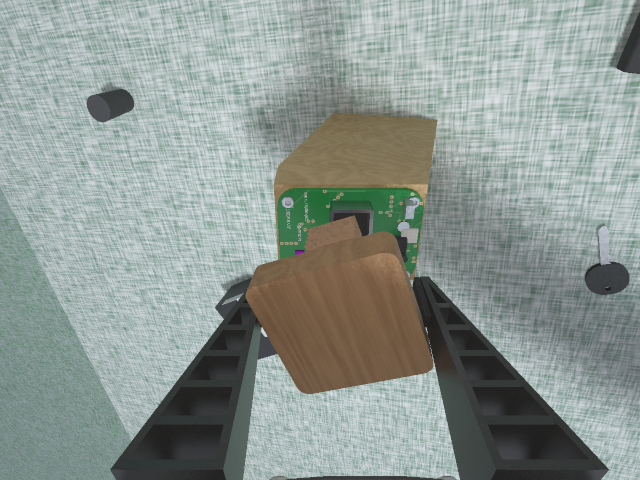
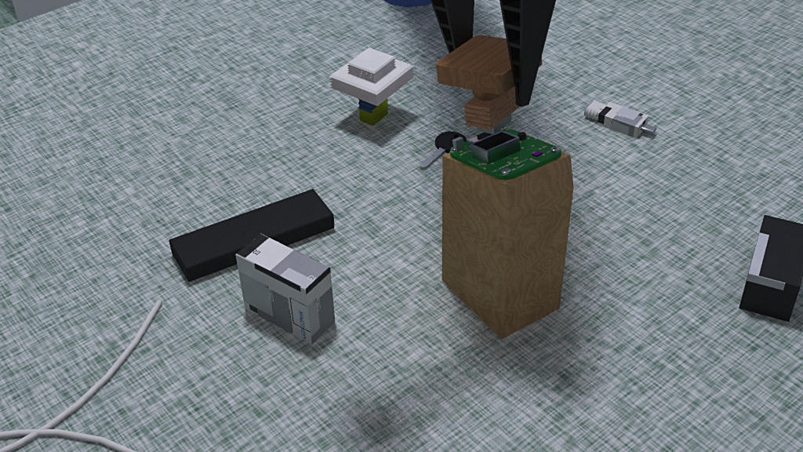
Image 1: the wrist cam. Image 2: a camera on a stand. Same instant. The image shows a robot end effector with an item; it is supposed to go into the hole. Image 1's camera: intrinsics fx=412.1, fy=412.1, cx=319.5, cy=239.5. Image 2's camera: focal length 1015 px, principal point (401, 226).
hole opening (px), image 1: (350, 237)
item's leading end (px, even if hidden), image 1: (347, 250)
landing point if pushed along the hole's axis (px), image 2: (496, 141)

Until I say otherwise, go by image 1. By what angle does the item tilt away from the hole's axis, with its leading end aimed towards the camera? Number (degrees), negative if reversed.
-1
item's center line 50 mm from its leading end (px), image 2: (488, 56)
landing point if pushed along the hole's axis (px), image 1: (345, 237)
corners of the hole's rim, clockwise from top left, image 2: (472, 144), (501, 131), (516, 137), (486, 150)
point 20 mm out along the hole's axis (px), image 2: (490, 113)
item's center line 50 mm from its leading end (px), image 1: (342, 328)

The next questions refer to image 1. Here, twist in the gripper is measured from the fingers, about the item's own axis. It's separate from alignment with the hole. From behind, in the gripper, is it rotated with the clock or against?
against

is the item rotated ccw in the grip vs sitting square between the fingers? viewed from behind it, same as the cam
yes
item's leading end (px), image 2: (494, 126)
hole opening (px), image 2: (494, 140)

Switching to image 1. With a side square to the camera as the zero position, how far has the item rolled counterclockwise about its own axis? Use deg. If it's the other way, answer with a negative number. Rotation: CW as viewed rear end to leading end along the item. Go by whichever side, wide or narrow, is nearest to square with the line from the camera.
22

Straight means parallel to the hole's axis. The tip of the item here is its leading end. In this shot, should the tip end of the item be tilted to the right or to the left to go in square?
It should be tilted to the left.

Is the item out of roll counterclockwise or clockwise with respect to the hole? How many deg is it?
counterclockwise, 21 deg

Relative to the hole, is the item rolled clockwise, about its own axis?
no

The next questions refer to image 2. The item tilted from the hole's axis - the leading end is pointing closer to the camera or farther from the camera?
farther
